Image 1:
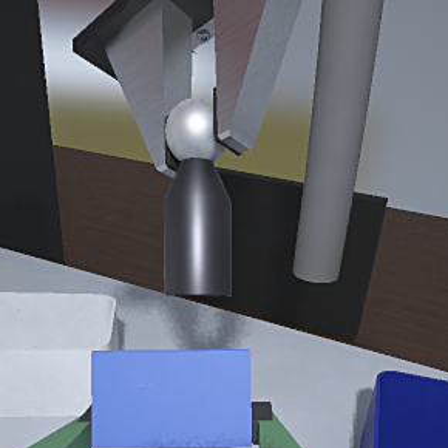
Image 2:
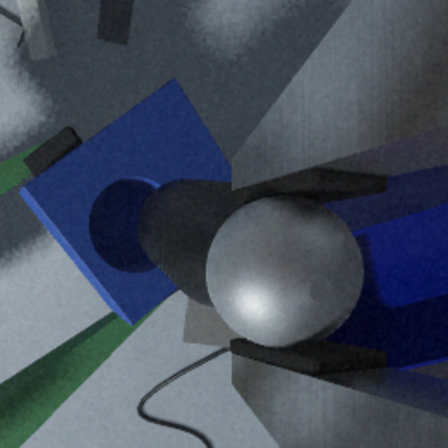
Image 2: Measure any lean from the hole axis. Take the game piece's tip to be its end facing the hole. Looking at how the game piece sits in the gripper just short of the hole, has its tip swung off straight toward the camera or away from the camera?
Its tip has swung 6° away from the camera.
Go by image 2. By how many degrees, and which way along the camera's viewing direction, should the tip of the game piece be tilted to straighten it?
6° toward the camera
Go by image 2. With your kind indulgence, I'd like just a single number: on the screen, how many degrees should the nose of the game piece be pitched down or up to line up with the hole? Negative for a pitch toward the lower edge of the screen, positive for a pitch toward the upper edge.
-6°
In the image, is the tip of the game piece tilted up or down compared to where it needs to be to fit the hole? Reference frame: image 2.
up
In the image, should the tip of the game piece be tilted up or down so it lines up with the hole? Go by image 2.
down
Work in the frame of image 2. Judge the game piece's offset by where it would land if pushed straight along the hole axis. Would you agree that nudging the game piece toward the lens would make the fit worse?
No
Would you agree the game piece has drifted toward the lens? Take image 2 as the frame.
No
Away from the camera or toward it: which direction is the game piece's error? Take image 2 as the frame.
Away from the camera.
